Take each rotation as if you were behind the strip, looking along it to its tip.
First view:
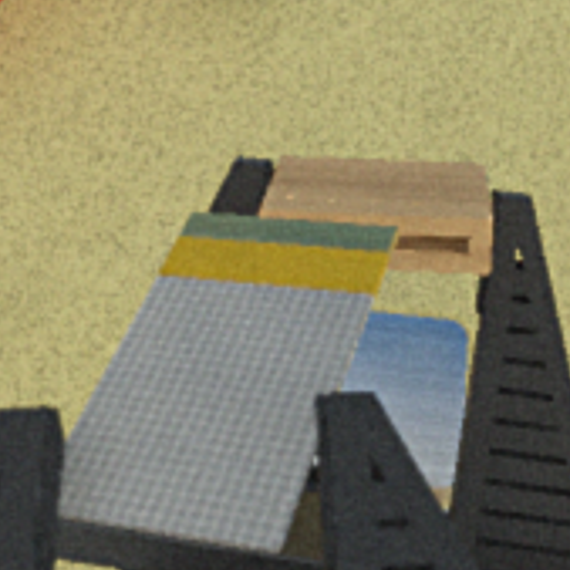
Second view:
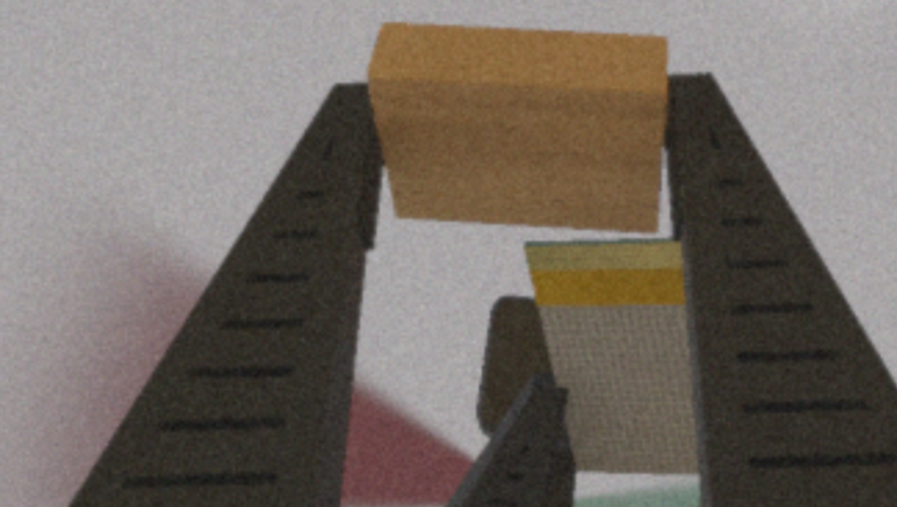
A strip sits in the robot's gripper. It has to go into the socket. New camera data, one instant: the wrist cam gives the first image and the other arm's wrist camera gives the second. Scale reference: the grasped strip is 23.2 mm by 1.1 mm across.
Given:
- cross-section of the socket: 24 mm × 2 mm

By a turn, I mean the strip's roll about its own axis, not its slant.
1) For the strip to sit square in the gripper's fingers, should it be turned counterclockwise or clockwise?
clockwise
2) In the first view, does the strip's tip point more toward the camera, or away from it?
away
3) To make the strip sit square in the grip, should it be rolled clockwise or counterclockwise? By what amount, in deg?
9.5° clockwise
